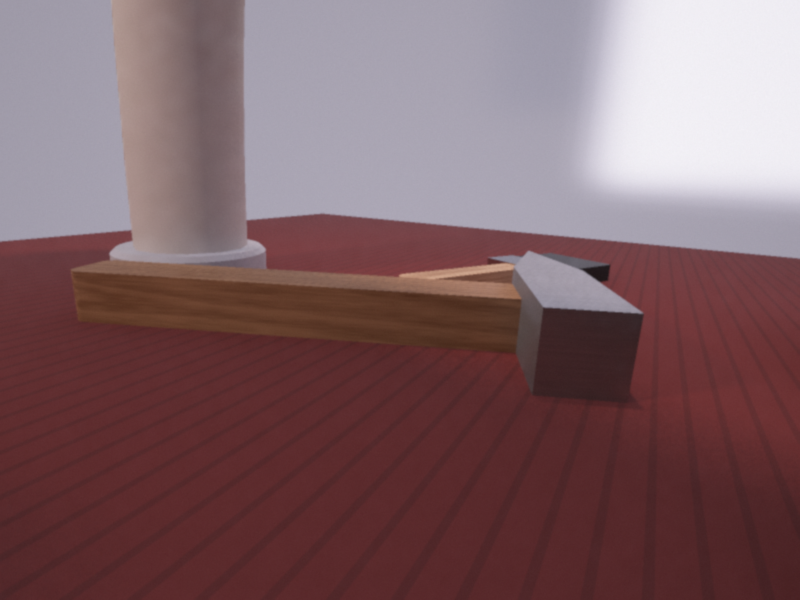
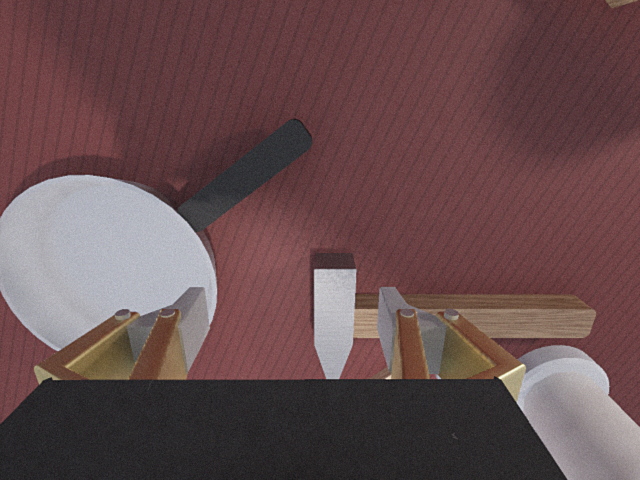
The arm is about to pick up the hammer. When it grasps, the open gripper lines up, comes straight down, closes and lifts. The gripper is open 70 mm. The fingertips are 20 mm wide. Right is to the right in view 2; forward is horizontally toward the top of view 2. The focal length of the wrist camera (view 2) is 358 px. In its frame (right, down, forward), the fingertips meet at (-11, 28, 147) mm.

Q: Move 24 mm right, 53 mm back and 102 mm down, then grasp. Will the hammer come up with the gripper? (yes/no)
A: no
